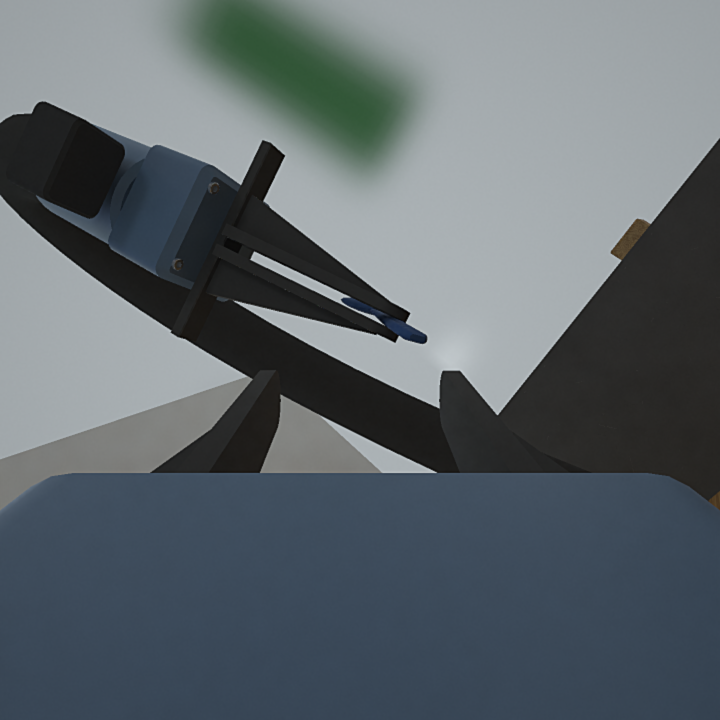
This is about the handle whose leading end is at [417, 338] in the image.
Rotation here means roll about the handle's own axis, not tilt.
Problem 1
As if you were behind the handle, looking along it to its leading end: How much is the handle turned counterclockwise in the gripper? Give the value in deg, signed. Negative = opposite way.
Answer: -12
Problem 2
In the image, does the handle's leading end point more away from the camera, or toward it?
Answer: toward
